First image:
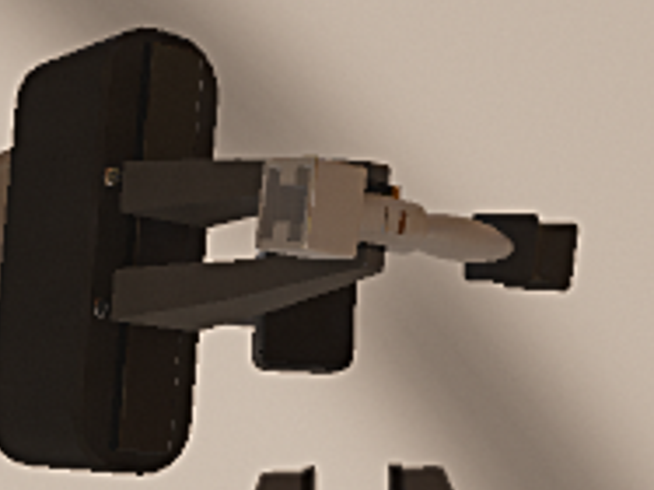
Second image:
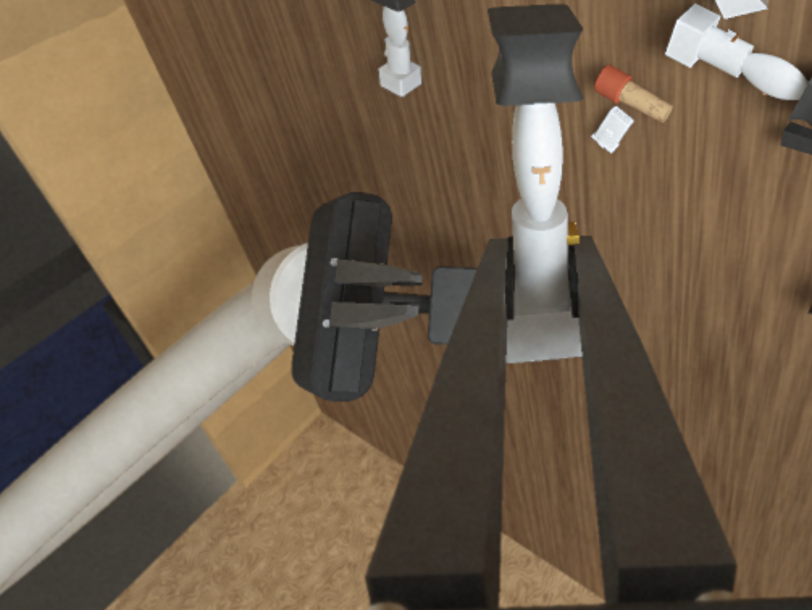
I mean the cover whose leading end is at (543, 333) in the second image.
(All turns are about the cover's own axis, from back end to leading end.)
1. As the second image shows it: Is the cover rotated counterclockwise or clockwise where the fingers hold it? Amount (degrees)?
5° counterclockwise
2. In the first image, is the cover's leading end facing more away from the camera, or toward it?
toward
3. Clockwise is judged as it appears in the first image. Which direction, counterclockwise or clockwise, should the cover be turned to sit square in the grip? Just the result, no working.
counterclockwise
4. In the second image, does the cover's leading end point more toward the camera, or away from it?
away
